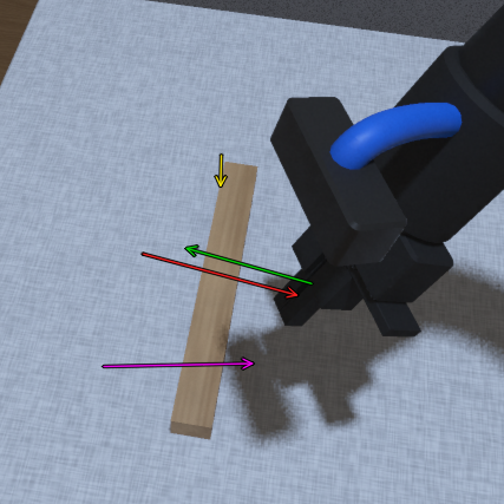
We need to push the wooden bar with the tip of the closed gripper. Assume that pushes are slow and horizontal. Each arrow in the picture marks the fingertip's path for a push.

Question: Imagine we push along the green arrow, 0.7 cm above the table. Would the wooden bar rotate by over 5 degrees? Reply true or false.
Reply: true
